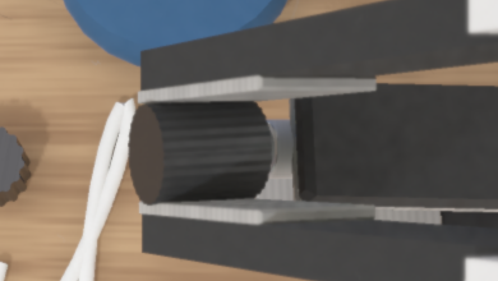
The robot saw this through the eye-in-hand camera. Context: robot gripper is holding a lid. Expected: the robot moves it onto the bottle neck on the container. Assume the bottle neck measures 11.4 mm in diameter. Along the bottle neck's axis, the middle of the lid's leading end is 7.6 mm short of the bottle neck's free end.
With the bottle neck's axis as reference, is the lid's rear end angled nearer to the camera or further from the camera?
Further

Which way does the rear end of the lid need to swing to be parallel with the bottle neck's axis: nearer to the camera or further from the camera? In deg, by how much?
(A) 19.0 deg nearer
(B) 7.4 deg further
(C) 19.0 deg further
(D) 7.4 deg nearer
D

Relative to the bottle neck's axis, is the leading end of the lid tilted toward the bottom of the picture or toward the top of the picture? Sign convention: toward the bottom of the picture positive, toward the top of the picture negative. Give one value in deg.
-3.8

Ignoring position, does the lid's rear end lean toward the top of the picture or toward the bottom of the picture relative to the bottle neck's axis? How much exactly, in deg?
Down, 3.8 deg

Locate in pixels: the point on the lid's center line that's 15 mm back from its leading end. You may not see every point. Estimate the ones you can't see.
[171, 153]

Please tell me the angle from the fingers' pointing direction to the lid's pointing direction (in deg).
97.4 deg

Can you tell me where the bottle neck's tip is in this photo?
[260, 149]

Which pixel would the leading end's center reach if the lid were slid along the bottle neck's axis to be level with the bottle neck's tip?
[284, 149]

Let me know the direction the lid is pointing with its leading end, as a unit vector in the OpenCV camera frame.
[0.97, -0.07, 0.22]

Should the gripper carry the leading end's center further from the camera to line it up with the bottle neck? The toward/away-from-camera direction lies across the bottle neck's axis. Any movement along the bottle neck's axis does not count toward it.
Yes

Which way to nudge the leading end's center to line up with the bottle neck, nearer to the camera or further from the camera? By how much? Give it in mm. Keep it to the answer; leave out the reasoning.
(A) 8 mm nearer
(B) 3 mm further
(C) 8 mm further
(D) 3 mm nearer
C

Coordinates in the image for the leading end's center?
[248, 148]

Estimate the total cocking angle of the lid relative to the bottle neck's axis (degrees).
8.3 deg
